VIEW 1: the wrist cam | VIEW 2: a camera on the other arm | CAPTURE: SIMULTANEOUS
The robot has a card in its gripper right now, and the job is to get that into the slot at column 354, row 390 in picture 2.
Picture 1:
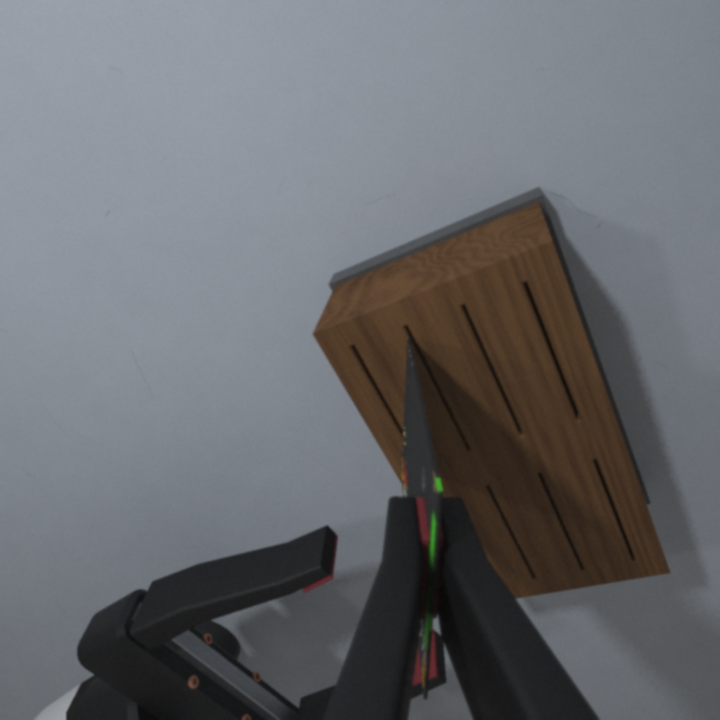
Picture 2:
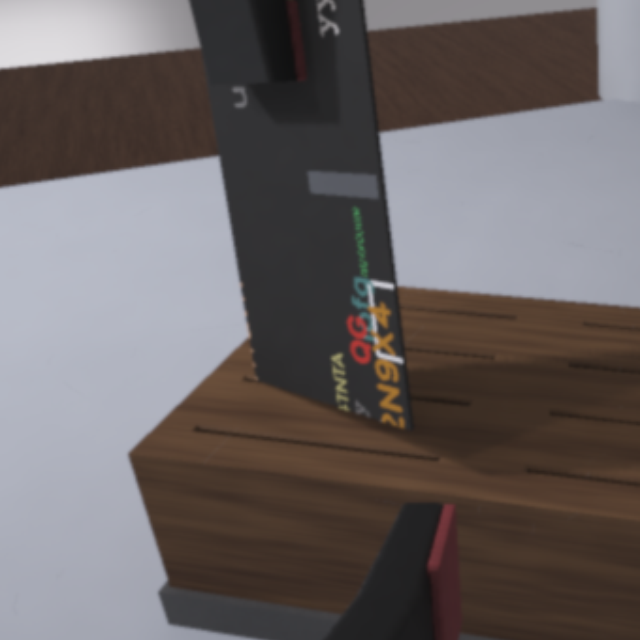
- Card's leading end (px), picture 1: (405, 411)
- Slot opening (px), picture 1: (439, 392)
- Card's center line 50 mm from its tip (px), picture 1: (417, 498)
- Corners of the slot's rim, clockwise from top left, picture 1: (405, 329), (408, 328), (469, 447), (466, 448)
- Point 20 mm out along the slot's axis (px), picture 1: (436, 428)
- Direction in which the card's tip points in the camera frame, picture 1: [0.01, -0.37, 0.93]
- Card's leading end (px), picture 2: (328, 403)
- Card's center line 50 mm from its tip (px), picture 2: (294, 167)
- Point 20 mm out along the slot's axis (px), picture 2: (342, 313)
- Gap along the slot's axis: 4.9 mm
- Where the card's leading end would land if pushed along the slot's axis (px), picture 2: (331, 422)
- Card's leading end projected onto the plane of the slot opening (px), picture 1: (406, 402)

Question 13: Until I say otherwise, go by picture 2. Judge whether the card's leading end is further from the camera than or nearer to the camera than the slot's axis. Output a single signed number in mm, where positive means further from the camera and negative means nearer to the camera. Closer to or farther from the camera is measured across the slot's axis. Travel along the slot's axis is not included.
-10.7

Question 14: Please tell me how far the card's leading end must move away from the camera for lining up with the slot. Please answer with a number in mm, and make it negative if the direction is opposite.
10.7

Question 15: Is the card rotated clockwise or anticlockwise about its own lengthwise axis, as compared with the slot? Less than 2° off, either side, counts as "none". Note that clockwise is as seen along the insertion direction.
Clockwise

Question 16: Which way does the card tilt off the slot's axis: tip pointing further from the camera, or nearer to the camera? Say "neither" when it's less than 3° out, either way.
Nearer

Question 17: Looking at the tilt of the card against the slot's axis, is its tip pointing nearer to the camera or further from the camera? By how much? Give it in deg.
Nearer, 13°

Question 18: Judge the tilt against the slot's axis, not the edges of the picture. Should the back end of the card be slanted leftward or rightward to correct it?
It should be slanted leftward.

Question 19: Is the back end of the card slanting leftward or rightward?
It slants rightward.
